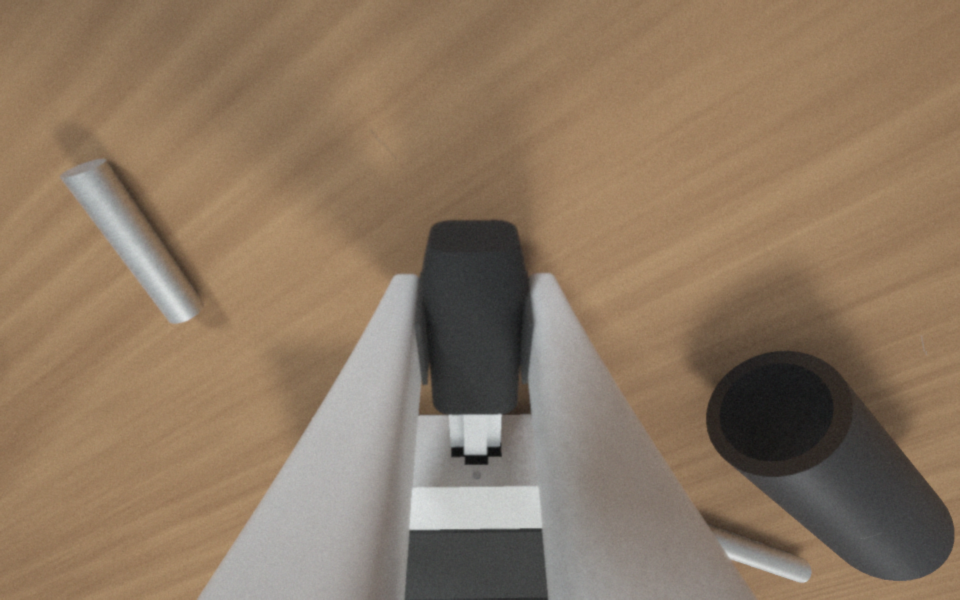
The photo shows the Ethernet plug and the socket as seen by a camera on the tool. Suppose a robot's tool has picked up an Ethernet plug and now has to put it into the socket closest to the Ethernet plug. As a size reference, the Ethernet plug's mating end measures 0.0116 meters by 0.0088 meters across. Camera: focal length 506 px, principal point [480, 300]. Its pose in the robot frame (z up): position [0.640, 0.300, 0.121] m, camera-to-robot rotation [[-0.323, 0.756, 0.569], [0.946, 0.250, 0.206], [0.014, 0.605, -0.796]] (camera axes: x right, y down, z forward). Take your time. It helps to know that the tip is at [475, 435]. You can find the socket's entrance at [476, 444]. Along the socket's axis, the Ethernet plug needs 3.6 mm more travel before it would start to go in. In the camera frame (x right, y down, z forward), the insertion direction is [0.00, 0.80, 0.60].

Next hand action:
It's lined up and straight, so push it straight in.
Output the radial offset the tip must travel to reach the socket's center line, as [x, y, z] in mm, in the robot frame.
[-0.1, 0.2, -0.2]
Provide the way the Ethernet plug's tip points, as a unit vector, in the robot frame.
[0.95, 0.32, 0.00]
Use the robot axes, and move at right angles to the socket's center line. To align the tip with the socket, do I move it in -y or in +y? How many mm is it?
0 mm
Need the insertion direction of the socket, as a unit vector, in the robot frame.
[0.95, 0.32, 0.00]
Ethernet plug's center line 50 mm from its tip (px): [473, 260]
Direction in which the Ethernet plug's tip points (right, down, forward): [0.00, 0.80, 0.60]
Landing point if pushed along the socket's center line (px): [475, 445]
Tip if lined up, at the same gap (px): [476, 435]
